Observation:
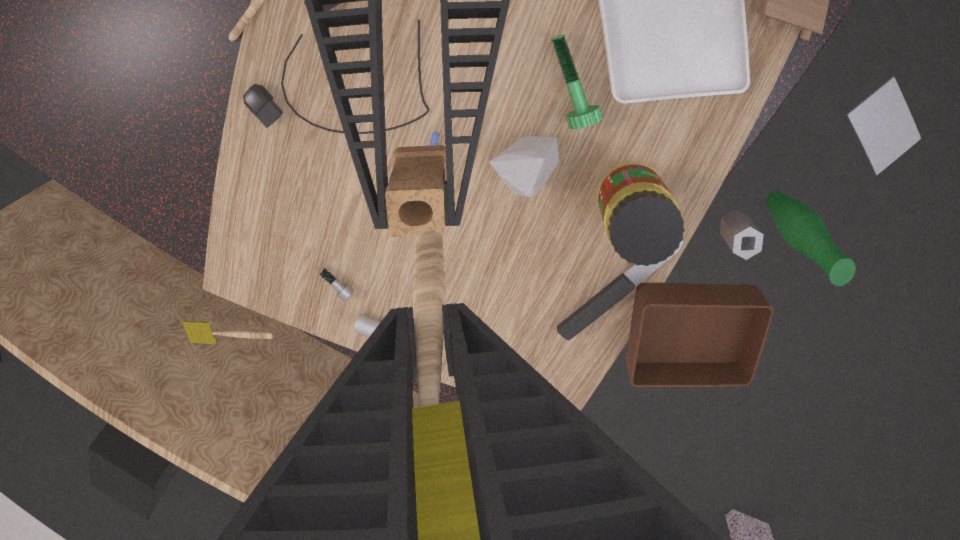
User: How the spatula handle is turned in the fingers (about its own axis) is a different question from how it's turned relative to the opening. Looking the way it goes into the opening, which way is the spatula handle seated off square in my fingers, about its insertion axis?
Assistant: Counterclockwise

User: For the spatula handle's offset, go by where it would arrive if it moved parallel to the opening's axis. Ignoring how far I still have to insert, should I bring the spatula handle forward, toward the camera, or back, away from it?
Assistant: I should bring it forward.

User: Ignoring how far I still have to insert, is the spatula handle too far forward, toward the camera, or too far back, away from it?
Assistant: It's too far back.

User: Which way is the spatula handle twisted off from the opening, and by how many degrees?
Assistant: Counterclockwise, 9°

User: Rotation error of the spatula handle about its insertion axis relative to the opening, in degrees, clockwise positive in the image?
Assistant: -9

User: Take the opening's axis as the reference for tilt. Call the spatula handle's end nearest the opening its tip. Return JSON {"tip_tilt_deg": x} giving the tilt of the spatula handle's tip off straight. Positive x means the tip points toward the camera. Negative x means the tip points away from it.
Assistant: {"tip_tilt_deg": -2}

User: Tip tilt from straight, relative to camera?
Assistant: 2° away from the camera.

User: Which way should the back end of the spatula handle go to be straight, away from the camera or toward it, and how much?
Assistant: Away from the camera, 2 degrees.

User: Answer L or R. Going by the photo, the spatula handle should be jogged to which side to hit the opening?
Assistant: L

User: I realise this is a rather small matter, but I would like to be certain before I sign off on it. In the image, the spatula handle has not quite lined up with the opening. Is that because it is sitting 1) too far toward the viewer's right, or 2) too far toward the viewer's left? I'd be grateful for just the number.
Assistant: 1

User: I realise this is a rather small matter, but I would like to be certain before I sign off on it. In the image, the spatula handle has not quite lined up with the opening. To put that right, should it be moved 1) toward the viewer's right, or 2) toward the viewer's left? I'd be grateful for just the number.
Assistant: 2
